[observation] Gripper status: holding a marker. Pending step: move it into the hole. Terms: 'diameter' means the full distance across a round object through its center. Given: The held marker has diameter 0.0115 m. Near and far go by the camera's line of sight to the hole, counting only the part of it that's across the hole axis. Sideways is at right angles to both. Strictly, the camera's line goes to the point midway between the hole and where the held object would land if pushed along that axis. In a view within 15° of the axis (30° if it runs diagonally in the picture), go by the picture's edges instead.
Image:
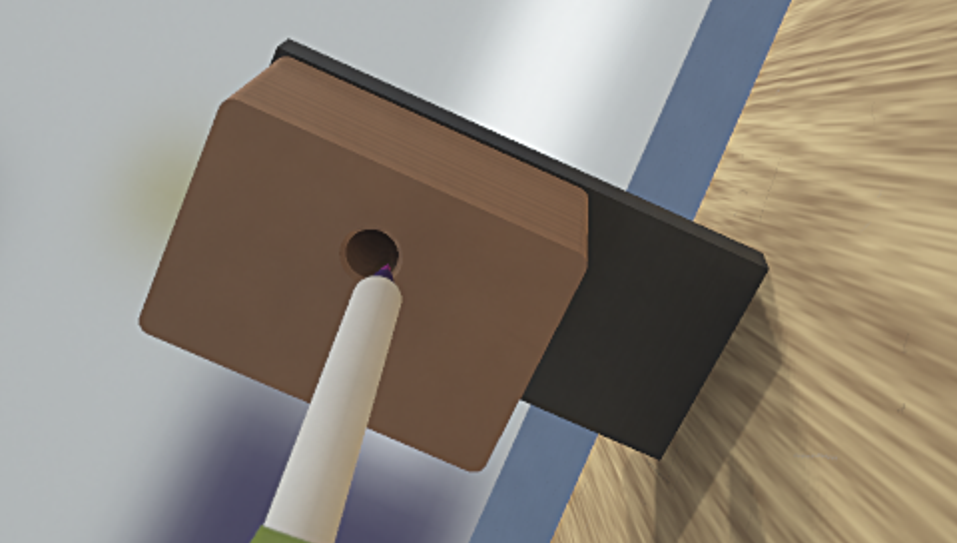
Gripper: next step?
Swing the marker's back end 3° to the left, pivoting on its leading end. Move the marker 5 mm to the left. Then push it straight in.
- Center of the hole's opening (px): (371, 256)
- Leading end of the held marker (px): (387, 266)
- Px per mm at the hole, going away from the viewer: 3.6
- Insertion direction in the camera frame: [0.06, -0.28, 0.96]
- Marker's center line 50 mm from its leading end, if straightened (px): (344, 361)
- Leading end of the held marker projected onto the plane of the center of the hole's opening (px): (388, 264)
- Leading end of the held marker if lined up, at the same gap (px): (369, 259)
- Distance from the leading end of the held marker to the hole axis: 5 mm
